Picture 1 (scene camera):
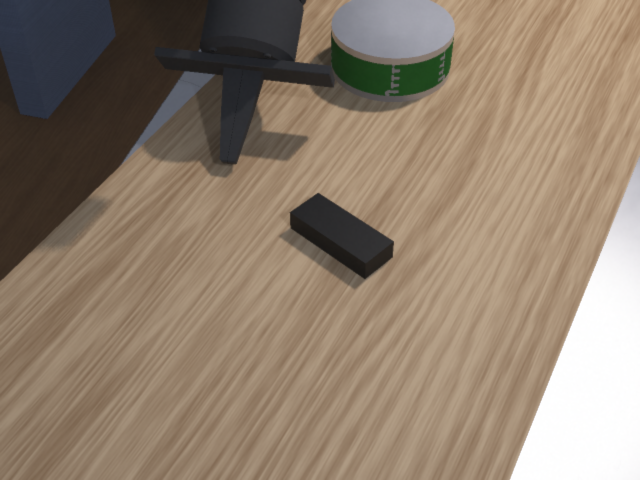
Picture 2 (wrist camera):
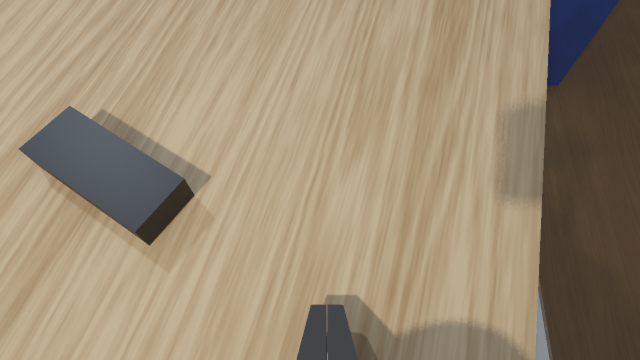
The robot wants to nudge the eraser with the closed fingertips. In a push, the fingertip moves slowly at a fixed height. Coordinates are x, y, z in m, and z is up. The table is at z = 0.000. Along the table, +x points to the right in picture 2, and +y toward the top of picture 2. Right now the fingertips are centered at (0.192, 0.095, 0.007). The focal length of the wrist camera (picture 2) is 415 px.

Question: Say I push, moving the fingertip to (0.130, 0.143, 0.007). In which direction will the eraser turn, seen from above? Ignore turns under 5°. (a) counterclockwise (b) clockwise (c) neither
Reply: a
